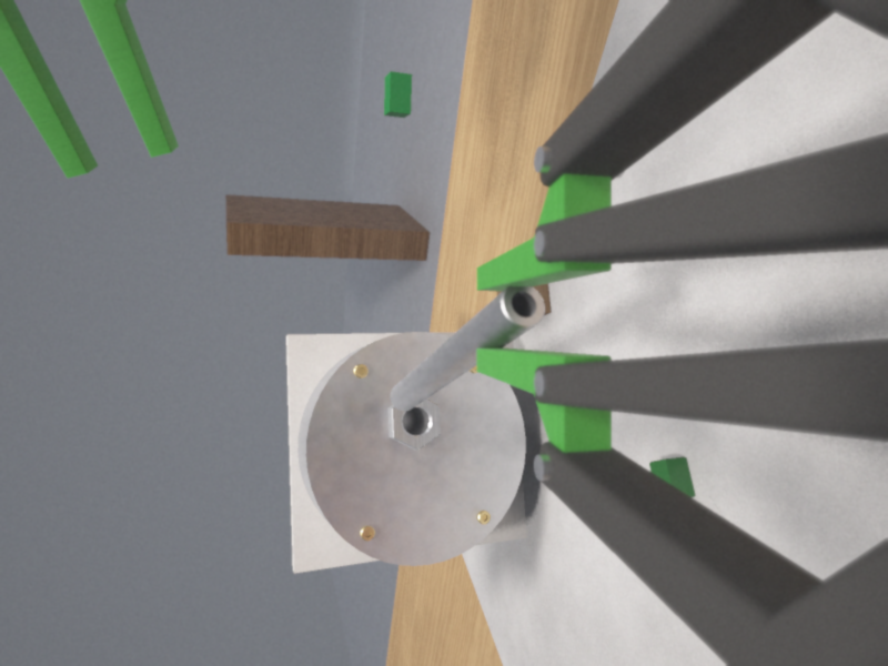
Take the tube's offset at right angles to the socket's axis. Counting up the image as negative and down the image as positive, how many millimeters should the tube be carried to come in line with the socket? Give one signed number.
+10 mm
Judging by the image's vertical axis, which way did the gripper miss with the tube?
Up
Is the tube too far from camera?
No
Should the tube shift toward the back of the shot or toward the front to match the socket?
Toward the back
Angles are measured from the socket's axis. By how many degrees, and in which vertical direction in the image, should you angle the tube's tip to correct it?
11° up
